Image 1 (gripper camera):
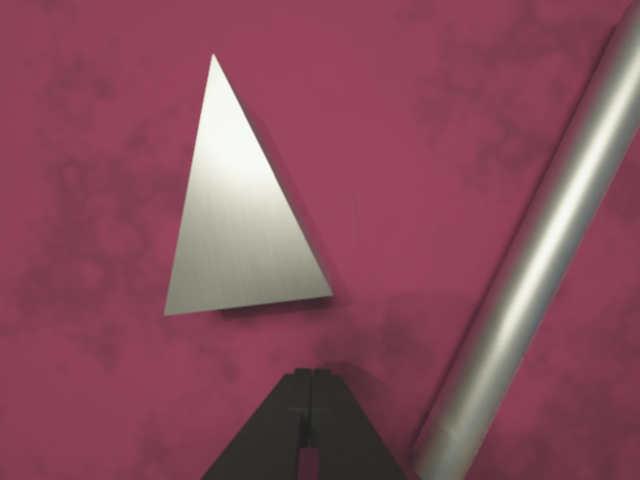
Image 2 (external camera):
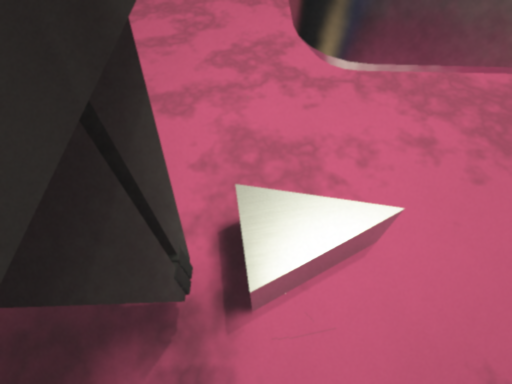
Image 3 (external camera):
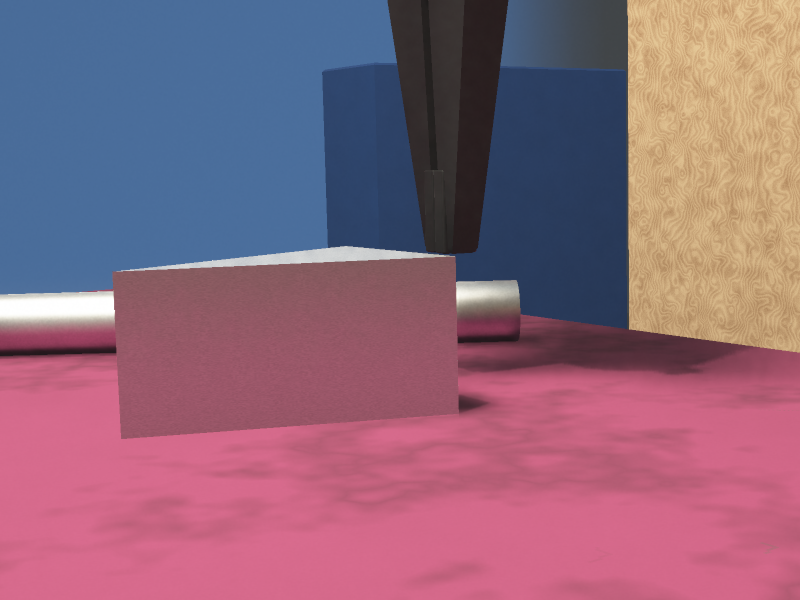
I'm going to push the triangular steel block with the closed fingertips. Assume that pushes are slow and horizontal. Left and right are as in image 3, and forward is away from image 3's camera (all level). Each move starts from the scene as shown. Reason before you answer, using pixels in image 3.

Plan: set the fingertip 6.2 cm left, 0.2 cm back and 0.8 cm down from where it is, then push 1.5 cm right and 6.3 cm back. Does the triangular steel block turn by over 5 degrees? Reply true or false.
Center of mass: (313, 334)
Path: (249, 282) to (278, 306)
Looking along the push, its line passes 1.1 cm right of the center of mass.
Pushing on the right turns it counterclockwise.
Answer: true

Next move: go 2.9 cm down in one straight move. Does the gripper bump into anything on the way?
Path of the gripper's tip: (451, 251) to (453, 346)
Height above the table: 3.9 cm to 0.9 cm
Nothing is in the way.
Answer: No

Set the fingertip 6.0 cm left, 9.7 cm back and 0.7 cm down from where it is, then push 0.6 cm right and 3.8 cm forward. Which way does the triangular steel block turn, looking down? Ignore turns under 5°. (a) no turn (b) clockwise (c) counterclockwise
Center of mass: (313, 334)
Path: (208, 320) to (254, 300)
Looking along the push, its line passes 1.2 cm left of the center of mass.
Pushing on the left turns it clockwise.
Answer: b

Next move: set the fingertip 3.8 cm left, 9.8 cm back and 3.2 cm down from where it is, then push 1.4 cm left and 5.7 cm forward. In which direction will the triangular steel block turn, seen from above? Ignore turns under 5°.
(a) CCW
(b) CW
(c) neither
Center of mass: (313, 334)
Path: (305, 426) to (272, 383)
Looking along the push, its line passes 1.1 cm left of the center of mass.
Pushing on the left turns it clockwise.
Answer: b

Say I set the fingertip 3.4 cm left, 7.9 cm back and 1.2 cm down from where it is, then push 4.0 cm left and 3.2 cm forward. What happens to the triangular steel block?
Center of mass: (313, 334)
Path: (325, 328) to (184, 315)
Looking along the push, its line passes 2.2 cm left of the center of mass.
Pushing on the left turns it clockwise.
Answer: It slides, and turns clockwise by about 40° (seen from above).

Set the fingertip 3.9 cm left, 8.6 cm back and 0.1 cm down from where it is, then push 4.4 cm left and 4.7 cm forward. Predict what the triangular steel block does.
Center of mass: (313, 334)
Path: (303, 289) to (155, 275)
Looking along the push, its line passes 2.6 cm left of the center of mass.
Pushing on the left turns it clockwise.
Answer: It slides, and turns clockwise by about 45° (seen from above).

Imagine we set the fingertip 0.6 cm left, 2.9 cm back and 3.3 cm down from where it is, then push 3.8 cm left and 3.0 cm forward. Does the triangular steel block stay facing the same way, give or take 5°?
Center of mass: (313, 334)
Path: (436, 374) to (312, 360)
Looking along the push, its line passes 3.5 cm right of the center of mass.
Pushing on the right turns it counterclockwise.
Answer: No

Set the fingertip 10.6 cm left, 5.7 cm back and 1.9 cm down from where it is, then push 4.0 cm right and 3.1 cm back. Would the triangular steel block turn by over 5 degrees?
Center of mass: (313, 334)
Path: (57, 351) to (188, 368)
Looking along the push, its line passes 4.9 cm right of the center of mass.
Pushing on the right turns it counterclockwise.
Answer: Yes
